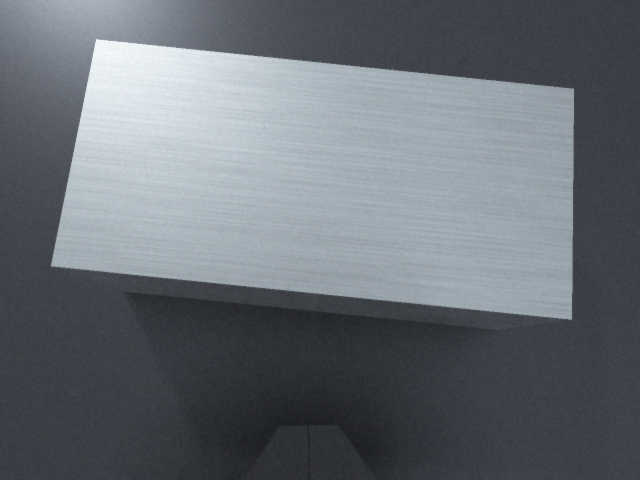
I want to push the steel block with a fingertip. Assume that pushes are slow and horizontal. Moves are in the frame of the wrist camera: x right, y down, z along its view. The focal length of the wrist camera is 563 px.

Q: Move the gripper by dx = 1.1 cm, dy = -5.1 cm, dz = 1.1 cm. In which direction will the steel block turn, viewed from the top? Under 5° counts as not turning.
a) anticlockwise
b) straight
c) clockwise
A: a
